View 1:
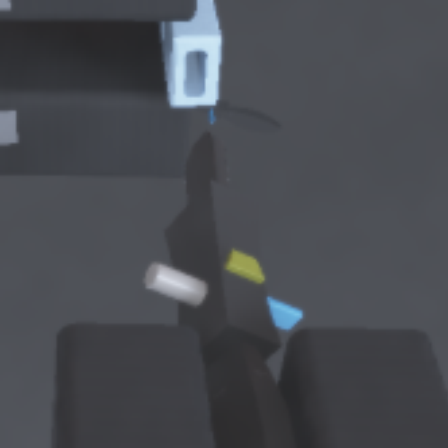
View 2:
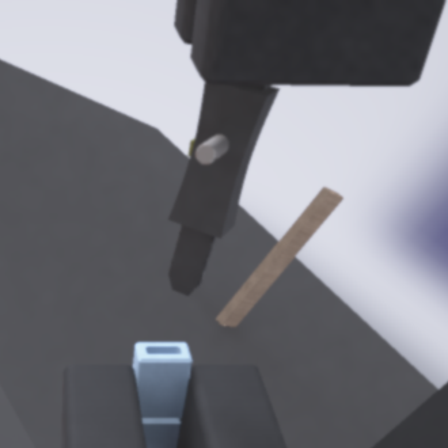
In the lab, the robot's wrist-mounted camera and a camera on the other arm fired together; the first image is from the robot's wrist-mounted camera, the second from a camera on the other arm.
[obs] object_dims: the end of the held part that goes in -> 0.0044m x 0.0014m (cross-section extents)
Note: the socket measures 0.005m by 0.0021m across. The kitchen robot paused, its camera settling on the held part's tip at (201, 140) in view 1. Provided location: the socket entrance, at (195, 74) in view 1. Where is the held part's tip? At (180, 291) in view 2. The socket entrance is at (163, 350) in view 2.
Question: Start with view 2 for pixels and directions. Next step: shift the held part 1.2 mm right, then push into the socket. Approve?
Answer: No. That move goes the wrong way. Tilt the held part's tail end 7° left, pivoting on its tip. Twist it 32° counterclockwise, as seen from its tail end. Shift the held part 1.2 mm left. Then slide it straight in.
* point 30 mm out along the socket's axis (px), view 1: (229, 273)
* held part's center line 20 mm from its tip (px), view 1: (221, 305)
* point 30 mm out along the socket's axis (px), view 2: (194, 132)
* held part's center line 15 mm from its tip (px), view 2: (213, 181)
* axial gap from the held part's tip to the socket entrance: 9.6 mm
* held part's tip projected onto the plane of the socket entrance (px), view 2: (171, 351)
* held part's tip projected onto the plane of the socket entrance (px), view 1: (192, 84)
